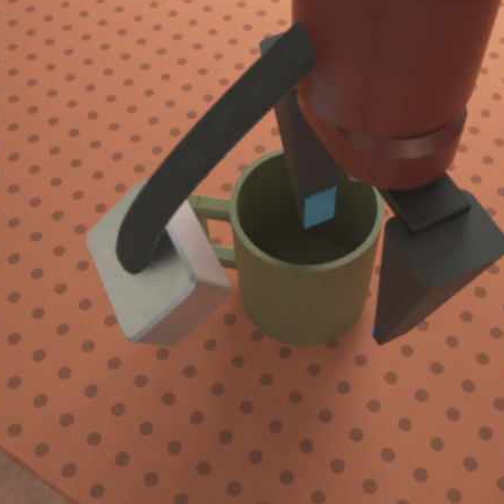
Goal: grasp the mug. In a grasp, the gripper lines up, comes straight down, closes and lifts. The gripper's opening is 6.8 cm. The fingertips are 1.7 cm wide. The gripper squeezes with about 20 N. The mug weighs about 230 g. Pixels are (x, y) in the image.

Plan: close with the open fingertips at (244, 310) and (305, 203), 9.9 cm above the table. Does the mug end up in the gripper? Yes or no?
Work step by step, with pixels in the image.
Way in: clear.
Between the pads: nothing. They close 0.9 cm short of it.
Answer: No
